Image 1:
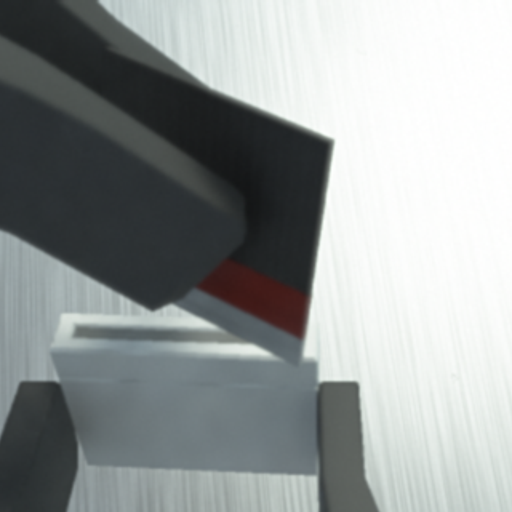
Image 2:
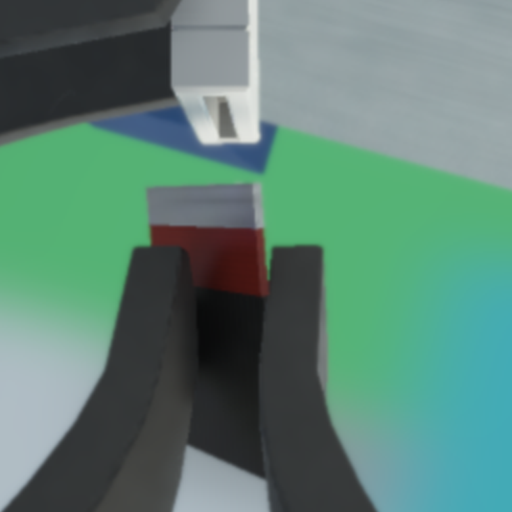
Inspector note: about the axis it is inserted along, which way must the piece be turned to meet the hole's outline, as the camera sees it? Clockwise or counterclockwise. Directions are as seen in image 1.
counterclockwise
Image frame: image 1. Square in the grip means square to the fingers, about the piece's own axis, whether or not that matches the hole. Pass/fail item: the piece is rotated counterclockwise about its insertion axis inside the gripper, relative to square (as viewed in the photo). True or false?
False
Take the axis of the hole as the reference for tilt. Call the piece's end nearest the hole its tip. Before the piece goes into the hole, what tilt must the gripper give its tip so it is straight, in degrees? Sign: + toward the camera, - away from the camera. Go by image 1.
-2°
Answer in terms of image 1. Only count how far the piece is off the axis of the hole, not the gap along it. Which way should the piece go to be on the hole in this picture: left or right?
left
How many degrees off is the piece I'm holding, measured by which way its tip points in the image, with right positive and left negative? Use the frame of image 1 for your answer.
-7°
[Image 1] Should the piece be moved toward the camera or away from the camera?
away from the camera
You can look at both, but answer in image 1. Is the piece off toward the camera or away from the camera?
toward the camera
